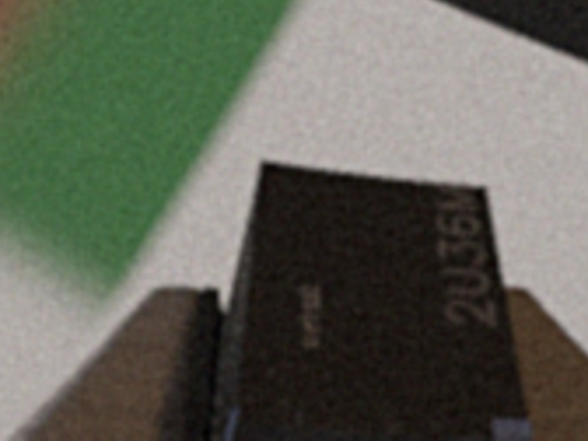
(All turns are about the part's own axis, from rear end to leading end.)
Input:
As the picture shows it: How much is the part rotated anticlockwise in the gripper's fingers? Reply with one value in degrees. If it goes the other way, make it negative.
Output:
-11
